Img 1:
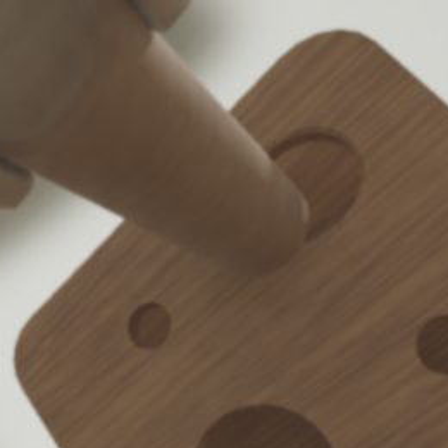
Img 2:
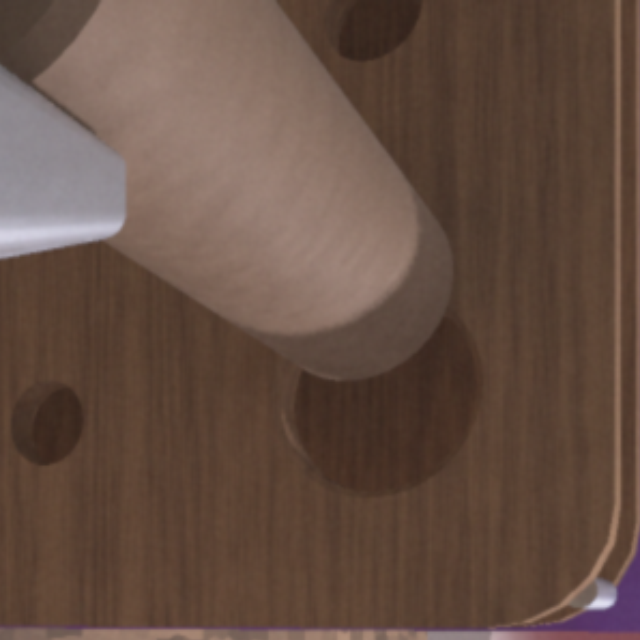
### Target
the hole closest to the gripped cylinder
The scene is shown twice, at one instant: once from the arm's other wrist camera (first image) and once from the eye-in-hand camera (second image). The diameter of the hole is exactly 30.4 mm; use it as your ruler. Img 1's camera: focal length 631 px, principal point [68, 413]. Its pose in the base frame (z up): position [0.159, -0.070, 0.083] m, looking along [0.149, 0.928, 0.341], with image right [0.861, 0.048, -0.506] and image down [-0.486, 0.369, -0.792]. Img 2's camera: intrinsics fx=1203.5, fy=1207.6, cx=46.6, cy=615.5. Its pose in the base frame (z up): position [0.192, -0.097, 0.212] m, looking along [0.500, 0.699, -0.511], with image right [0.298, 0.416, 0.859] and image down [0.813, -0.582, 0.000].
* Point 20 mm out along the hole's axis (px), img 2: [332, 368]
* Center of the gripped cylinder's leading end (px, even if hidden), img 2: [359, 289]
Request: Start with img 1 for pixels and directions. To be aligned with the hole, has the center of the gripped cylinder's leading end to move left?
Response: No
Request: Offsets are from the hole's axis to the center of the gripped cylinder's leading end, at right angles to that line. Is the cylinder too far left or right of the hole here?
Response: left
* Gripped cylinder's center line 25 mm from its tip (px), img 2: [306, 240]
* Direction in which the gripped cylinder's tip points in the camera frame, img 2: [0.51, 0.03, 0.86]
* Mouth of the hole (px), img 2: [372, 391]
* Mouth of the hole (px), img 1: [300, 186]
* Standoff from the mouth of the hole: 1.8 mm
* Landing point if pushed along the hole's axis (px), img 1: [259, 230]
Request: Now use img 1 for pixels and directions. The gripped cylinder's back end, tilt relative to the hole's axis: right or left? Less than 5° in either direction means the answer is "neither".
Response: neither
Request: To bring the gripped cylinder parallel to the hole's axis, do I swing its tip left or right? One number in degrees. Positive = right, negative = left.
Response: -2
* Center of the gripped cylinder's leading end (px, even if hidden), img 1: [257, 228]
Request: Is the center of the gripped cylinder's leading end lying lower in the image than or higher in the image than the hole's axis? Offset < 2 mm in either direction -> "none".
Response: Lower
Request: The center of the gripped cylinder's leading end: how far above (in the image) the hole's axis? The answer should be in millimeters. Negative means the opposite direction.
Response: -10.5
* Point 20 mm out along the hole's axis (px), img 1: [282, 160]
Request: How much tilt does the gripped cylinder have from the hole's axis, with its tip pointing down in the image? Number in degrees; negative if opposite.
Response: -1
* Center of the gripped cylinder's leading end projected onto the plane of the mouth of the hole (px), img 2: [363, 292]
